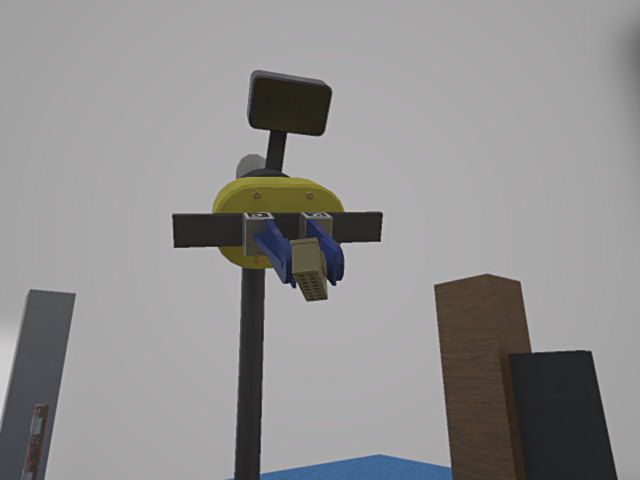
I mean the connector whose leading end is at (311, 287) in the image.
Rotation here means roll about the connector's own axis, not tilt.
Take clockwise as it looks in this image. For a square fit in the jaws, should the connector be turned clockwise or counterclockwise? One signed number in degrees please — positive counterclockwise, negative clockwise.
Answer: -21
